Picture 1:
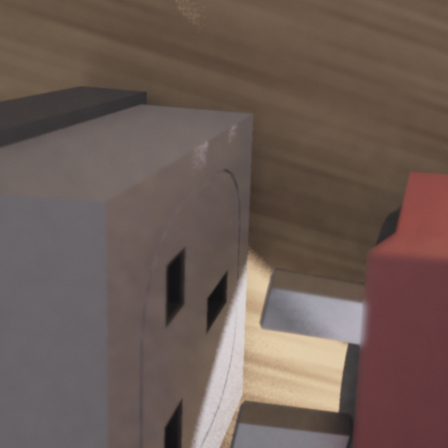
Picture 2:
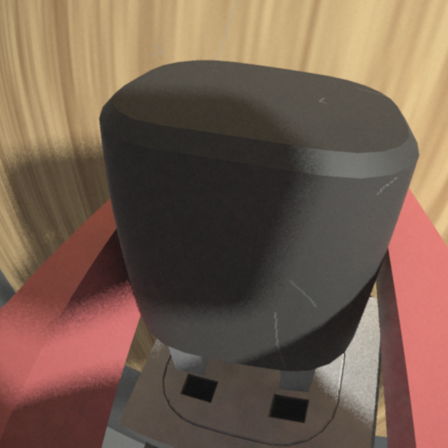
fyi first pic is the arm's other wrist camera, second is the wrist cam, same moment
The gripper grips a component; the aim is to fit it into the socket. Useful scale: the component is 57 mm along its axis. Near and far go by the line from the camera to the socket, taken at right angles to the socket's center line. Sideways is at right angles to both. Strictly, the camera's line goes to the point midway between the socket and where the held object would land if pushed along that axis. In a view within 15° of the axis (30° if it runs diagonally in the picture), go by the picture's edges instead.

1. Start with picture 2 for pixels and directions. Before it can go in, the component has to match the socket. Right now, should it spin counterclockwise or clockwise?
clockwise
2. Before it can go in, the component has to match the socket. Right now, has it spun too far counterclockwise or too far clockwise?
counterclockwise
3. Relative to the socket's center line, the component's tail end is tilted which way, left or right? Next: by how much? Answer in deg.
Right, 12°
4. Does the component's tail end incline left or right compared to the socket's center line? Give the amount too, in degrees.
Right, 12°
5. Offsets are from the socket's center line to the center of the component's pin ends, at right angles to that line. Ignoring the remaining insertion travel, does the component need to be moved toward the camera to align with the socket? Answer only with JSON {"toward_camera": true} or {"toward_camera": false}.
{"toward_camera": true}
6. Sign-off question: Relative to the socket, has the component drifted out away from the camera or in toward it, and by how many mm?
Out away from the camera, 2.0 mm
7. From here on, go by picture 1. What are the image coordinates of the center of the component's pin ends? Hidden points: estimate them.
(260, 320)
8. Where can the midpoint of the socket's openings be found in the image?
(200, 325)
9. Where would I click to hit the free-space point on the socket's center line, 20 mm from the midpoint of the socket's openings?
(337, 333)
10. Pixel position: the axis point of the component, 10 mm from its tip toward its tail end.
(325, 330)
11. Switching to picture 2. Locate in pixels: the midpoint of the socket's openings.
(252, 364)
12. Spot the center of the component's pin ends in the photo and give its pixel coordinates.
(249, 340)
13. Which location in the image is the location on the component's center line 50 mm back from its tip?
(259, 139)
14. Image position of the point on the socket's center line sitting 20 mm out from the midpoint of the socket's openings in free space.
(234, 322)
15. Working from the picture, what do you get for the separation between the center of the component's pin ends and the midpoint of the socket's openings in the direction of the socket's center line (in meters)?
0.0081 m
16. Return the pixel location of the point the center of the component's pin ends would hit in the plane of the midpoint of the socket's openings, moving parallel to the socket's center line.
(255, 356)
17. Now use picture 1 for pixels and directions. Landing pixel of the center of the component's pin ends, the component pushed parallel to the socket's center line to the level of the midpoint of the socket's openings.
(206, 317)
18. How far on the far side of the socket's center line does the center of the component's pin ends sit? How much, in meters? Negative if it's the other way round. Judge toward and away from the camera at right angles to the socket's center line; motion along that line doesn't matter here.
0.0021
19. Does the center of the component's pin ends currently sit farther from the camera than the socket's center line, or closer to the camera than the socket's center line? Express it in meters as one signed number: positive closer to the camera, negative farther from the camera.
-0.0021
